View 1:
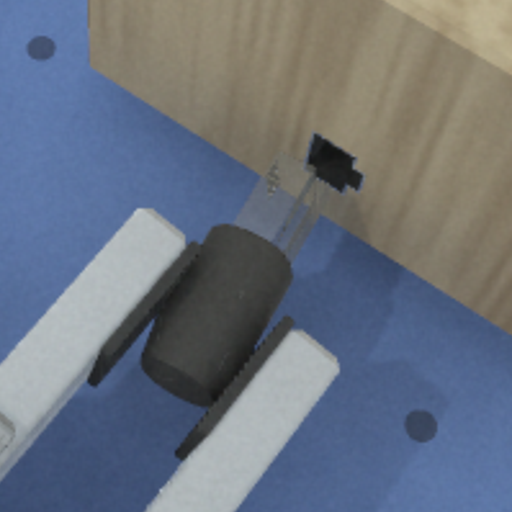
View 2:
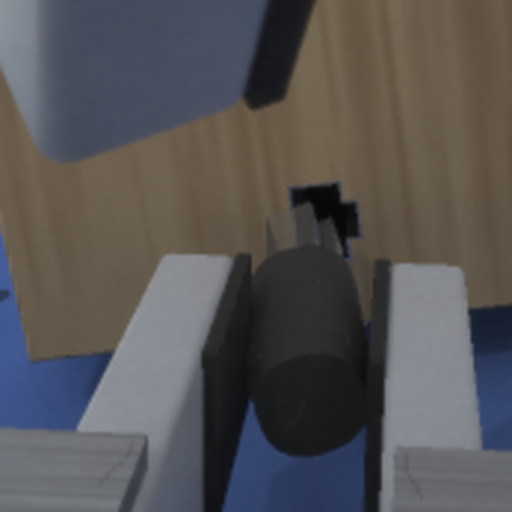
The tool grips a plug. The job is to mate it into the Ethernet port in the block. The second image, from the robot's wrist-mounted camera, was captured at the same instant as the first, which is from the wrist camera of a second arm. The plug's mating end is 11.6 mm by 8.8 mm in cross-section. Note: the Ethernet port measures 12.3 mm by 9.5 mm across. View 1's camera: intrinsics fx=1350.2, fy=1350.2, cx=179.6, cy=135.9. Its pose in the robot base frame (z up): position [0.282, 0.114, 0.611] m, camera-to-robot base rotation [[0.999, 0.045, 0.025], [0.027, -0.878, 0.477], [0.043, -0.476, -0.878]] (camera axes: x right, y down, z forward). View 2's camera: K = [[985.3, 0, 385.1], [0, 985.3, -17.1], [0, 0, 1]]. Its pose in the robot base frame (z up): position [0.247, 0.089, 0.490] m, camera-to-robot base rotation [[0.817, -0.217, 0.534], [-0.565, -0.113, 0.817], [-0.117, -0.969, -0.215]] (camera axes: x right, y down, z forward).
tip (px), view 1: [297, 177]
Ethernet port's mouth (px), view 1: [329, 163]
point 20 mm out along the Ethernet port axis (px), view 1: [259, 257]
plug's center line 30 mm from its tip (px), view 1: [205, 333]
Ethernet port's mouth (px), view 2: [319, 223]
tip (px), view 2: [300, 242]
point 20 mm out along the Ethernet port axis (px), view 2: [313, 291]
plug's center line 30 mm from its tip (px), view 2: [308, 360]
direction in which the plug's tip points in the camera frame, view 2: [-0.12, -0.21, 0.97]
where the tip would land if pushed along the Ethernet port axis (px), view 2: [302, 228]
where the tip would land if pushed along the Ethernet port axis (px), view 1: [314, 155]

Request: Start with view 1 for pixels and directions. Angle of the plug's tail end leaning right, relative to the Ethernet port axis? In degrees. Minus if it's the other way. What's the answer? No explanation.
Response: 5

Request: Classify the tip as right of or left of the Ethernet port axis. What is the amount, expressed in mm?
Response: left, 3 mm

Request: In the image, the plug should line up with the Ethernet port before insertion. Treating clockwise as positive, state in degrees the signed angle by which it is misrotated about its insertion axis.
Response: -9°

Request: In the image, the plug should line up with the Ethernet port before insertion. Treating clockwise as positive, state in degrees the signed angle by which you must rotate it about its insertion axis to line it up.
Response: +9°
